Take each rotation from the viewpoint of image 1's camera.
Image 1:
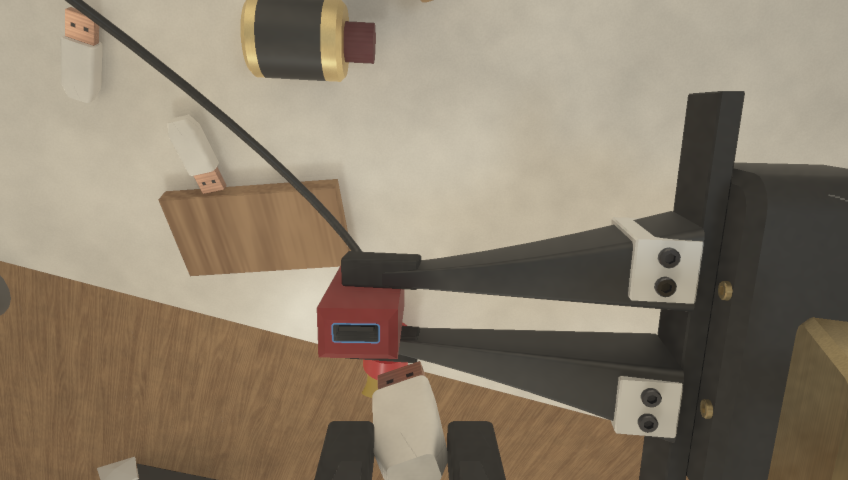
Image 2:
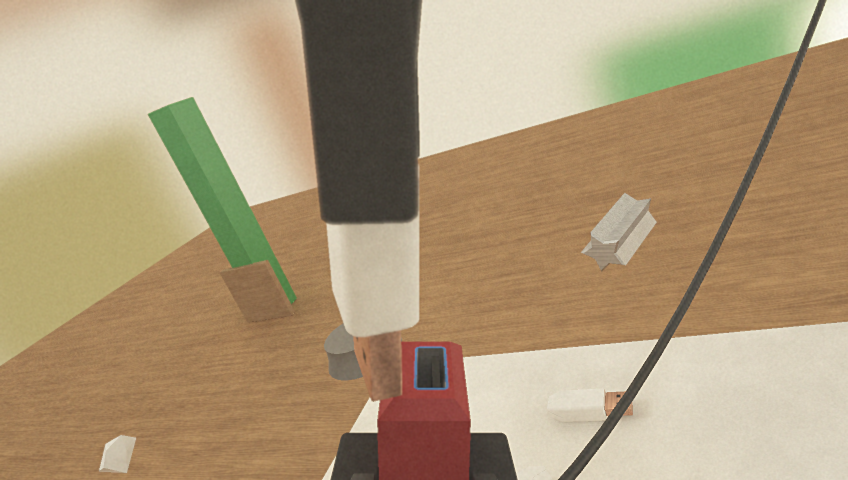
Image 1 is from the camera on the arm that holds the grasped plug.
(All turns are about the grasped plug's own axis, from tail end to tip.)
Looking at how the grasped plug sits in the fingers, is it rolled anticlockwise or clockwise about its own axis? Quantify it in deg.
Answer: anticlockwise, 18°

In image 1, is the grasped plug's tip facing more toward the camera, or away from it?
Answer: away
